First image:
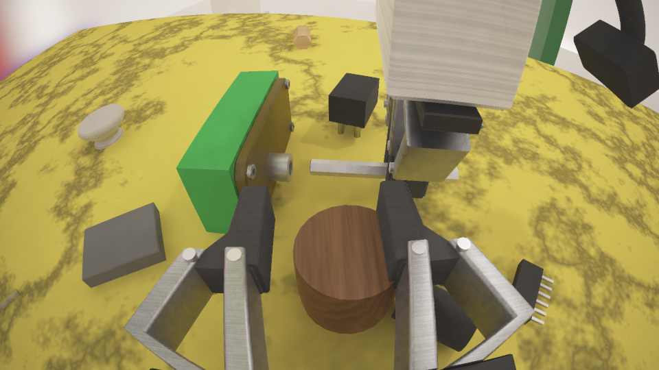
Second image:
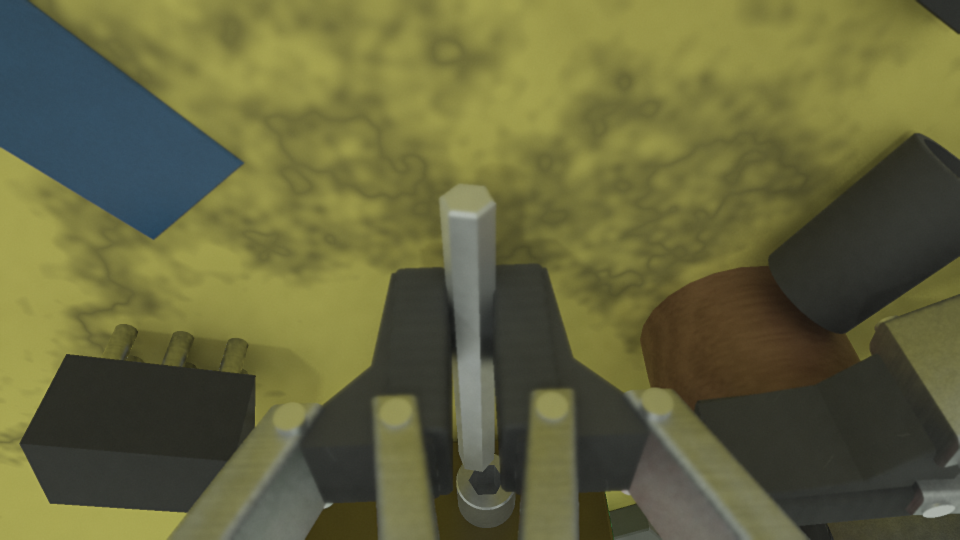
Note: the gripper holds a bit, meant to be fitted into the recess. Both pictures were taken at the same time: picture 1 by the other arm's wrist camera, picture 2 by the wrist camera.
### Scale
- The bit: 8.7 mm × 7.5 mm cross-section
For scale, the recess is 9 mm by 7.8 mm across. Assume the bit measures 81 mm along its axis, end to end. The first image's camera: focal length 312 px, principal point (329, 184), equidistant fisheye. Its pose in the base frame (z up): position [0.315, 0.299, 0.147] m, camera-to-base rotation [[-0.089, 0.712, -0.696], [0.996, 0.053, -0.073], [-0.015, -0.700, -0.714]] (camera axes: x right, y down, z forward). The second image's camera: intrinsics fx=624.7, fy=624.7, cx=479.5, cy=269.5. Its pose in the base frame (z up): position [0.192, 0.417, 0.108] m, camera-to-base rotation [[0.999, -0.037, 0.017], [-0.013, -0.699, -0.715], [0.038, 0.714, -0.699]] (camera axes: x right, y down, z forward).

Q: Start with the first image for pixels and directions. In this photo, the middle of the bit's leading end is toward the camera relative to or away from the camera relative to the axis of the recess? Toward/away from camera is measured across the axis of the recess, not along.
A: Away
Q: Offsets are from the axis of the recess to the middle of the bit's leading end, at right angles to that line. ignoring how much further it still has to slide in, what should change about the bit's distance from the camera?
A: make it closer
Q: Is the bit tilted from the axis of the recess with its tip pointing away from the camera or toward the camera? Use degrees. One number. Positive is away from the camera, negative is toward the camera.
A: 0
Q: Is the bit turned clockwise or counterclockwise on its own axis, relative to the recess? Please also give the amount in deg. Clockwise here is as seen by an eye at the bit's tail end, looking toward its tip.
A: Clockwise, 12°
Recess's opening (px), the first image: (290, 167)
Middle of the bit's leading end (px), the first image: (310, 167)
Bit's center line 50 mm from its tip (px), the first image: (403, 171)
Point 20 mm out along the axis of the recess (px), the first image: (327, 169)
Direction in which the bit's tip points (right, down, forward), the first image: [-1.00, -0.05, 0.07]
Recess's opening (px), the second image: (486, 479)
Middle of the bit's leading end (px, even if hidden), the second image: (476, 457)
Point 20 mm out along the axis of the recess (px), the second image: (485, 440)
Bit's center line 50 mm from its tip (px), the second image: (471, 326)
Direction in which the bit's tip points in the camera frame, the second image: [0.01, 0.70, 0.72]
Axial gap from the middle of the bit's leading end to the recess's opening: 10.4 mm
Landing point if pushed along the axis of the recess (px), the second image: (477, 476)
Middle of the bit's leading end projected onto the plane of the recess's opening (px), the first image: (291, 166)
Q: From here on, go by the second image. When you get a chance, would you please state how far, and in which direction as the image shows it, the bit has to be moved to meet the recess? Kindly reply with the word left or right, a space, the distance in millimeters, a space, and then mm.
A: right 2.3 mm
